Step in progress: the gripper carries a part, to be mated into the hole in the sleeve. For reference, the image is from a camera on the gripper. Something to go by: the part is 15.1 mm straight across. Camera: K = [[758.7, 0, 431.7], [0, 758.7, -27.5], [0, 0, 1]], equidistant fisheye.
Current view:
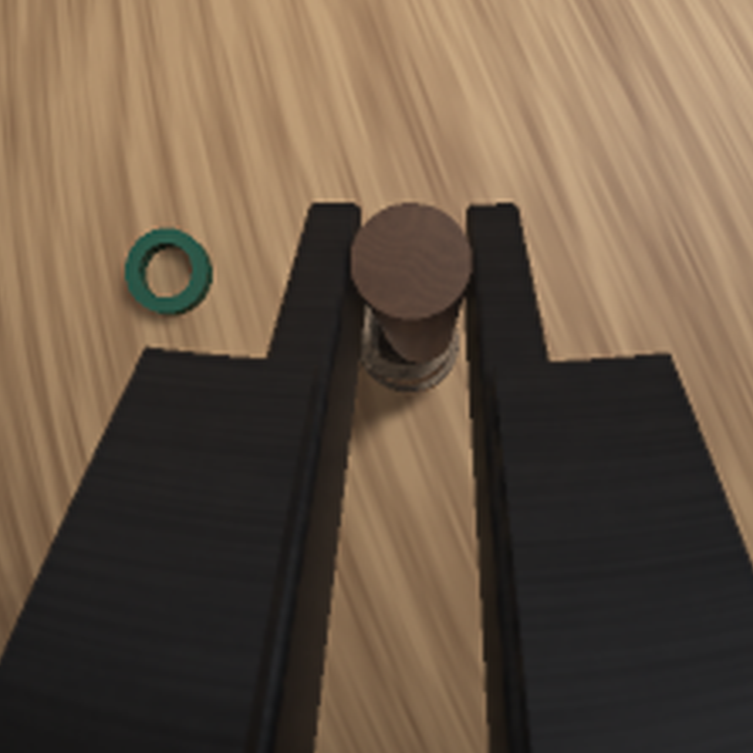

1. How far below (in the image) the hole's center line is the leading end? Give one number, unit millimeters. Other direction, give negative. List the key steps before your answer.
Leading end at (420, 331), hole at (403, 330)
Gap along the axis ≈ 6.7 mm
Pushed straight in, it lands at (421, 333)
Its miss has a component of 2.8 px down in the image
Scale that way ≈ 4.01 px/mm
Offset = 2.8 / 4.01 = 0.7 mm
Answer: 0.7
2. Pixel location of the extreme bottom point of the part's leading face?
(420, 362)
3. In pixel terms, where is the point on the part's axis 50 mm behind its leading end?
(416, 301)
